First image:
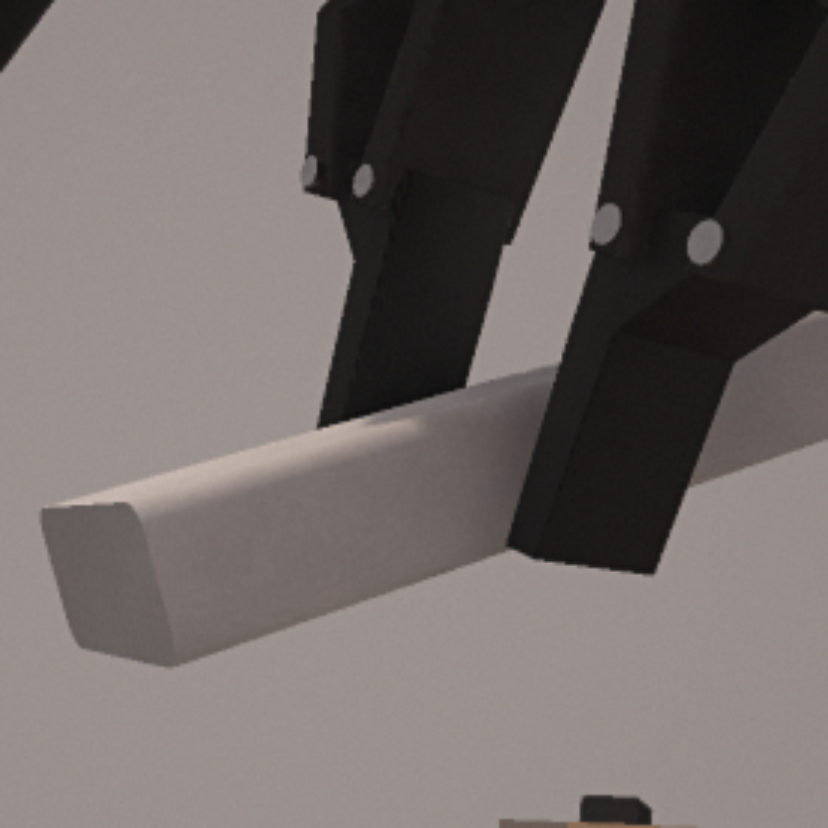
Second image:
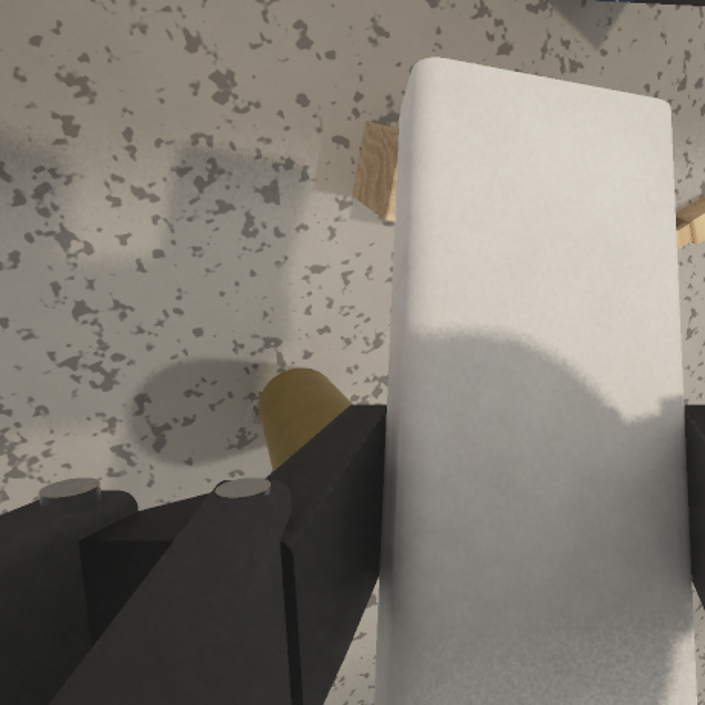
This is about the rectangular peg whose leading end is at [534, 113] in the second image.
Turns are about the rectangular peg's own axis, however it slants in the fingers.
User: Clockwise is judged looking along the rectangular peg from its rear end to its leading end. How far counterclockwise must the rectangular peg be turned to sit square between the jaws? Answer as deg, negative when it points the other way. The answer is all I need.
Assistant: 18
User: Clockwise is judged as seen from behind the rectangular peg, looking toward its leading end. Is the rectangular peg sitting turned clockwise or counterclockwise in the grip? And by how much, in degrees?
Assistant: 18° clockwise
